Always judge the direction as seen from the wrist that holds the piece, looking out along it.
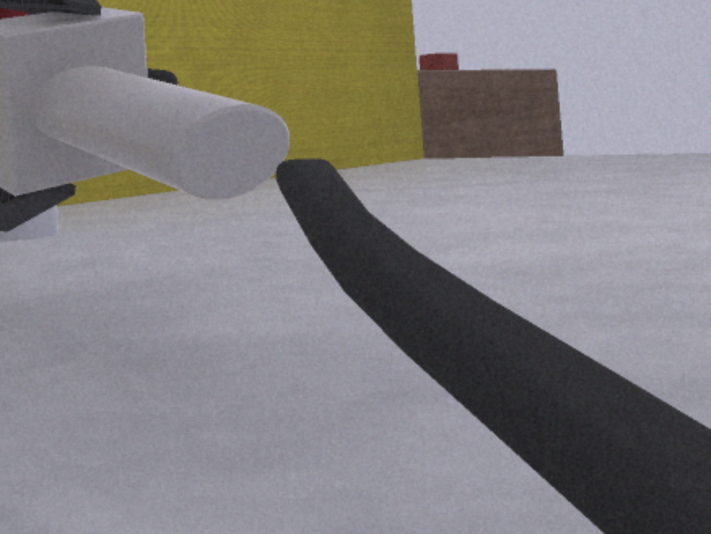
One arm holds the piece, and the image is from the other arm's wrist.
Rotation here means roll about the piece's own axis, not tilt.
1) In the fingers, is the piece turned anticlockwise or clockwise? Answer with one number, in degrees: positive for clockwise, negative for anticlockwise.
16

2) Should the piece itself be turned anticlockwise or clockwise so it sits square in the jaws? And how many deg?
16° anticlockwise
